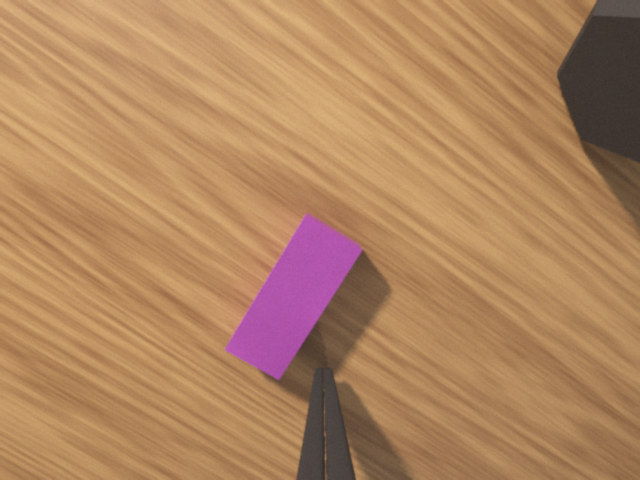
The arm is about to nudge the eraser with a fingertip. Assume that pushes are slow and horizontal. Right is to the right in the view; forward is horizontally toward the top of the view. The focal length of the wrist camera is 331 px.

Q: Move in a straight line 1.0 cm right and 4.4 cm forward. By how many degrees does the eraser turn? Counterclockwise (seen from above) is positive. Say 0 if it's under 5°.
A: 7

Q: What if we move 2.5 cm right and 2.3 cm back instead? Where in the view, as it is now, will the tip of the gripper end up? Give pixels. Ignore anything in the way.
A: [390, 429]
